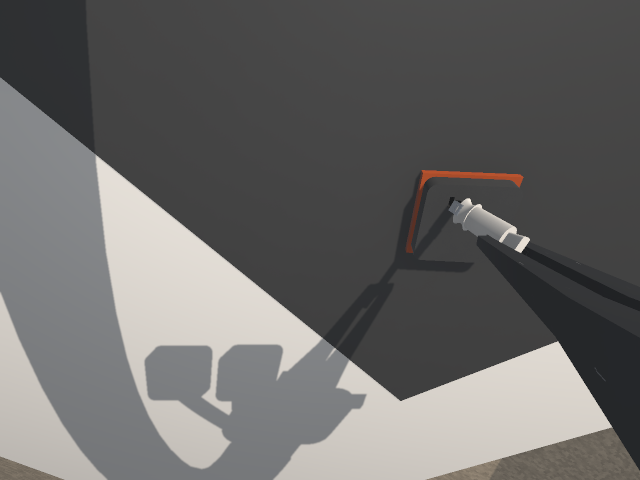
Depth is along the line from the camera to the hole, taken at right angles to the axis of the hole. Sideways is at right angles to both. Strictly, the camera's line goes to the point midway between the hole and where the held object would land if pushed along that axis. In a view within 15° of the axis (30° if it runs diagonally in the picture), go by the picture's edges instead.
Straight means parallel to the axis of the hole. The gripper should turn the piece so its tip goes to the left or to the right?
So the tip goes to the right.
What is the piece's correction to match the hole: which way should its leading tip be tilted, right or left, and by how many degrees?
Right, 12.7 degrees
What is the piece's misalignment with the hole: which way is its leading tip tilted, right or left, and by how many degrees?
Left, 12.7 degrees
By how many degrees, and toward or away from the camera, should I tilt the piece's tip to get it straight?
7.5 degrees, toward the camera.
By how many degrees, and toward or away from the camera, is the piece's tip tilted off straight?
7.5 degrees, away from the camera.
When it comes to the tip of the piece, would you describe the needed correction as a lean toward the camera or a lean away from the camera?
Toward
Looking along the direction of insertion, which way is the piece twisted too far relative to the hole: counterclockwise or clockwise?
clockwise
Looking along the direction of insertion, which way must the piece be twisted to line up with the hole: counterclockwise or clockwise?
counterclockwise
